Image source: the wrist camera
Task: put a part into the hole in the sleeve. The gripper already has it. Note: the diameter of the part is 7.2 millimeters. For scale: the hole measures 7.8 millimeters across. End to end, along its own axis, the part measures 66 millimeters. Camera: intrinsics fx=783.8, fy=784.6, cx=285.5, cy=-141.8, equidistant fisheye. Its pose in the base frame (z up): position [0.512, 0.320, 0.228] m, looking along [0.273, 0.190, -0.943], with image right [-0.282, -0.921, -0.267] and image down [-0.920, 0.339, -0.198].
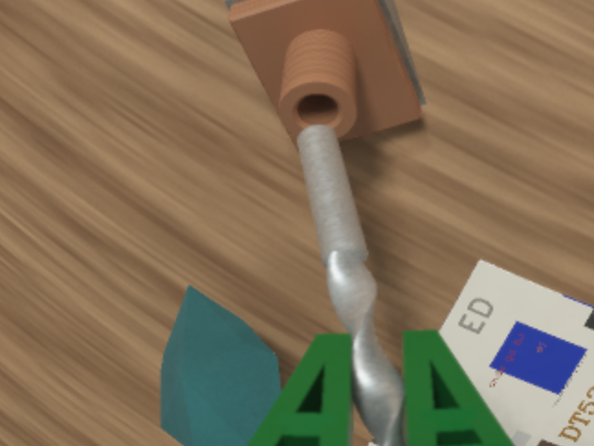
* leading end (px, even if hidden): [316, 136]
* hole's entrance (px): [317, 113]
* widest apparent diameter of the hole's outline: 41 px
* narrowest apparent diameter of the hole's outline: 32 px
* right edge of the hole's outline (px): [338, 114]
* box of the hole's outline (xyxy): [297, 96, 338, 128]
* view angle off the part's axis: 44°
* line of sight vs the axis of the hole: 38°
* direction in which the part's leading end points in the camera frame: [-0.13, -0.38, 0.92]
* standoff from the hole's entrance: 0.007 m
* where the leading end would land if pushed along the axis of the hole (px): [317, 113]

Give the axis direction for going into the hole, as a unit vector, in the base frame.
[0.54, 0.00, -0.84]

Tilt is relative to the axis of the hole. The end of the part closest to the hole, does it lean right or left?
It leans left.

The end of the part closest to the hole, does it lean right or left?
It leans left.

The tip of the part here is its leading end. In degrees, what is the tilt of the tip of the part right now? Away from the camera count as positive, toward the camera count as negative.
-3°

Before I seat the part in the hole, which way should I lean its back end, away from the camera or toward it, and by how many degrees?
Toward the camera, by 3 degrees.

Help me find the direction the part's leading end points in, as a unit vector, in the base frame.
[0.64, 0.16, -0.75]

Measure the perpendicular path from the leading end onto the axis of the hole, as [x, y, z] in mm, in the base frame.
[0.1, 0.0, 0.1]
